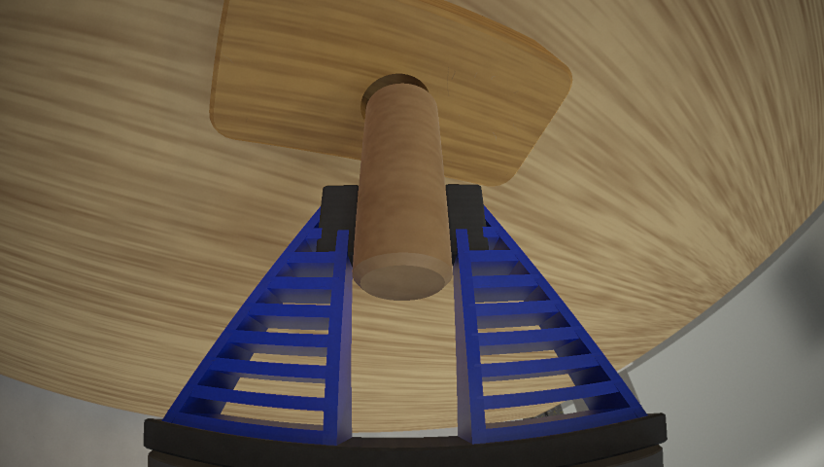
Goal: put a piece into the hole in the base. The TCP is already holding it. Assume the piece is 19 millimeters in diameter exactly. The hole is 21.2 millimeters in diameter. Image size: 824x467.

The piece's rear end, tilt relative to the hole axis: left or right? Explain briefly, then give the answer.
Tip at (401, 108)
50 mm back along its center line: (402, 280)
If it were straight, that would be at (451, 253)
The difference has a component of 56.8 px left
At about 5.56 px/mm, that's 56.8 / 5.56 = 10.2 mm
Its rear end leans asin(10.2 / 50) = 12° that way, so its tip points right
Answer: Left

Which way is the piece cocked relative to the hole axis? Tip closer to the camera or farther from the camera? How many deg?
7° closer

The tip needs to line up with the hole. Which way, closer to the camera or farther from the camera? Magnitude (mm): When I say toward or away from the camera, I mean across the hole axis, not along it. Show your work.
Tip at (401, 108), hole at (396, 105)
Gap along the axis ≈ 10.8 mm
Pushed straight in, it lands at (395, 91)
Its miss has a component of 13.8 px closer to the camera
Scale that way ≈ 2.92 px/mm
Offset = 13.8 / 2.92 = 4.7 mm
Answer: 4.7 mm farther

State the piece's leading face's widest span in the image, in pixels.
59

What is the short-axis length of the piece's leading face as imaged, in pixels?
45

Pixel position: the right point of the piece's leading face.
(430, 103)

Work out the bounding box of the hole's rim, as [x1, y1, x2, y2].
[360, 73, 430, 134]

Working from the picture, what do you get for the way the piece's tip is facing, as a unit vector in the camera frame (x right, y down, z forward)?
[-0.02, -0.84, 0.53]

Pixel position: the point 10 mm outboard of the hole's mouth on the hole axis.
(401, 122)

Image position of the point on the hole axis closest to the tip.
(402, 123)

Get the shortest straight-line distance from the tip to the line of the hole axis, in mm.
4.9
